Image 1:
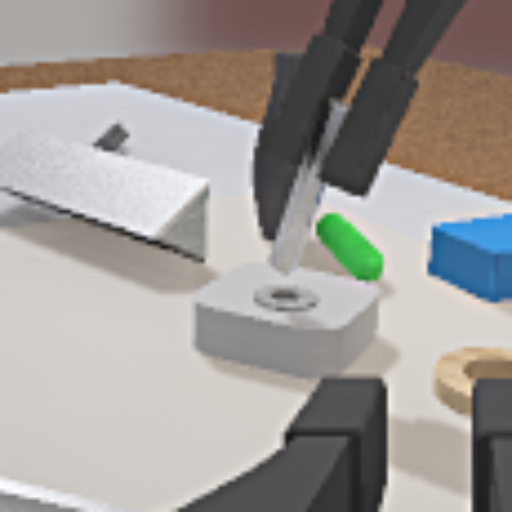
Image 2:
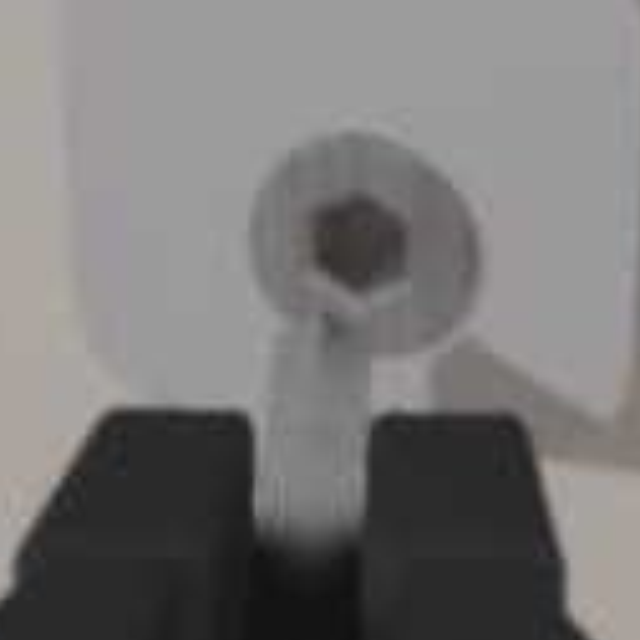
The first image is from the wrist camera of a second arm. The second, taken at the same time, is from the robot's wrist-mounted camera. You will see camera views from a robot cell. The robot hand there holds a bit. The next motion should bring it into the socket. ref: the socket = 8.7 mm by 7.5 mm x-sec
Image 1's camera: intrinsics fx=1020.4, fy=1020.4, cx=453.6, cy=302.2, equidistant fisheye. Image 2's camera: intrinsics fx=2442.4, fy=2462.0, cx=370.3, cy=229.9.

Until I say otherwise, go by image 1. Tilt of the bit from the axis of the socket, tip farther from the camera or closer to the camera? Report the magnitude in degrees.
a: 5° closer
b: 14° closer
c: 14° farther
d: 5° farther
d

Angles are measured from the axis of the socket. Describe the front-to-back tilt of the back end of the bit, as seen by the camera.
Leaning toward the camera

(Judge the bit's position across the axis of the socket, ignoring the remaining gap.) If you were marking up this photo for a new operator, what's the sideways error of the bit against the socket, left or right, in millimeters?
Left, 1.7 mm

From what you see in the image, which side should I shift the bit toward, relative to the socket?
The right

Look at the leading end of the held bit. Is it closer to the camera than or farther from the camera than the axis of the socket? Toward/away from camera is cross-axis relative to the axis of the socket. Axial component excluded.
closer

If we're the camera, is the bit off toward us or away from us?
toward us

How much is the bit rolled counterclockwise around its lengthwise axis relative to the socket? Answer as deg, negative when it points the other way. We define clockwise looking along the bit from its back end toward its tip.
0

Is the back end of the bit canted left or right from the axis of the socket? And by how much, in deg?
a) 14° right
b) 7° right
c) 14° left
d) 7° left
a
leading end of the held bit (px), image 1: (281, 267)
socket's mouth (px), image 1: (285, 294)
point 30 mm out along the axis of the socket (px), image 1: (292, 192)
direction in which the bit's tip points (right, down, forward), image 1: [-0.37, 0.85, 0.37]
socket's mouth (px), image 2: (356, 251)
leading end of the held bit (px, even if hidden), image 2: (323, 357)
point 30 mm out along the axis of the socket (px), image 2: (232, 428)
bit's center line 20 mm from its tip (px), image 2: (315, 484)
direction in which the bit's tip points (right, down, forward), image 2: [0.01, -0.38, 0.93]
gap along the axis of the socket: 9.6 mm
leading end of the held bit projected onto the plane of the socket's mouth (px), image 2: (359, 305)
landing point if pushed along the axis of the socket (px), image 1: (279, 299)
